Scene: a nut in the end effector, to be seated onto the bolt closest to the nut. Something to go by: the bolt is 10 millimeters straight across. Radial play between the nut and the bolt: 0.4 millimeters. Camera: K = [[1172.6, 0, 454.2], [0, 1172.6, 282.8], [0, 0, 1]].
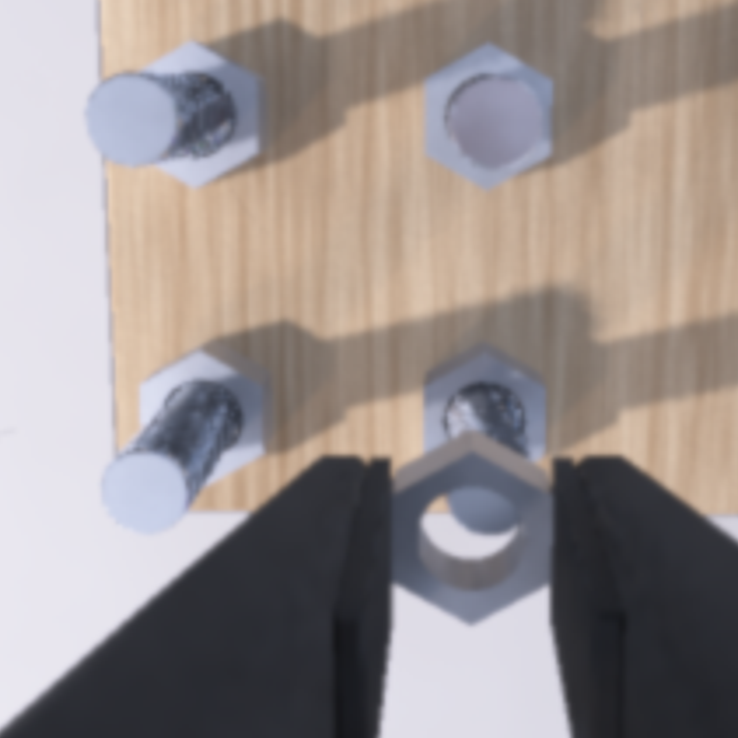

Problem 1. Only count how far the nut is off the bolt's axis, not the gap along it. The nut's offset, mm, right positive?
-2 mm
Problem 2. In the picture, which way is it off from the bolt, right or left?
left
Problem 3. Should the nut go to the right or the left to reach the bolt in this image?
The right
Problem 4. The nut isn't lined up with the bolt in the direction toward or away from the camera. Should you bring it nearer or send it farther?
Nearer
